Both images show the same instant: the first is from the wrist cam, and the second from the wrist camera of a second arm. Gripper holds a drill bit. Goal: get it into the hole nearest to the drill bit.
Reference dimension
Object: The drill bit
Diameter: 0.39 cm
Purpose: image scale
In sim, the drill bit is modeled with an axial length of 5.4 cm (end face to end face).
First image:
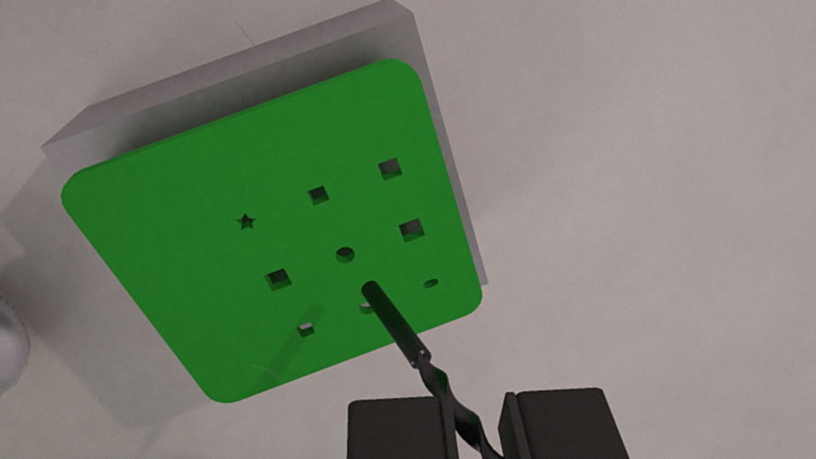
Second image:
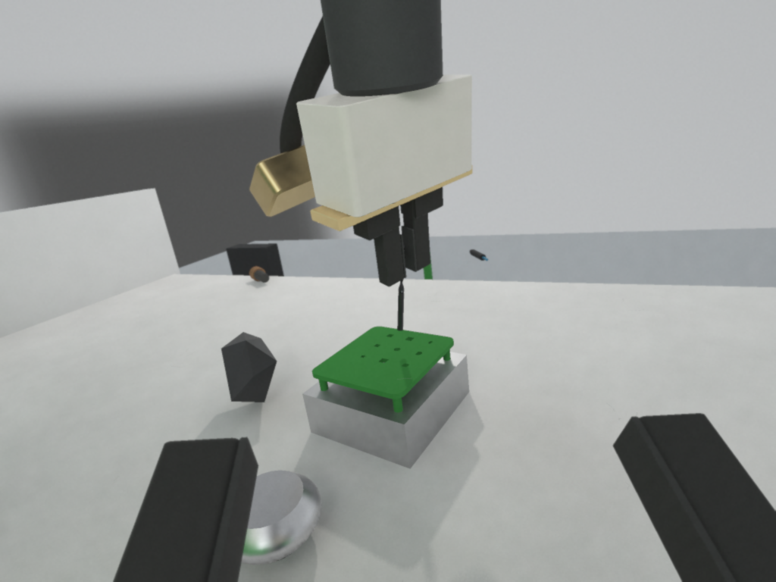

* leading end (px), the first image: (369, 288)
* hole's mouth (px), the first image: (345, 255)
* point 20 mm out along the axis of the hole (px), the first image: (355, 311)
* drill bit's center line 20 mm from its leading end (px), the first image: (411, 345)
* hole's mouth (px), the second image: (397, 349)
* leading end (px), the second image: (400, 330)
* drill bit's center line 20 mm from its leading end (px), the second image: (401, 299)
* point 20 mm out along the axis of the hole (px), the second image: (393, 320)
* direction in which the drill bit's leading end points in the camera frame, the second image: [-0.02, 0.99, 0.14]
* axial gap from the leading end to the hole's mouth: 12.1 mm
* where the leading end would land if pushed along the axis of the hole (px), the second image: (402, 347)
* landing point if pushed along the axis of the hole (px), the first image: (362, 256)
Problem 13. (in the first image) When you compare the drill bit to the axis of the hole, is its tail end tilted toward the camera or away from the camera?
toward
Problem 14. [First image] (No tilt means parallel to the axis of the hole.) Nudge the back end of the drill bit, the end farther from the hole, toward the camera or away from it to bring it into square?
Away from it
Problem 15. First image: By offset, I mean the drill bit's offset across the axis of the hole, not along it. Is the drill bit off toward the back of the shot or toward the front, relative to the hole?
Toward the back
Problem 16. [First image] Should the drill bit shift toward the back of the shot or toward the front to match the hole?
Toward the front
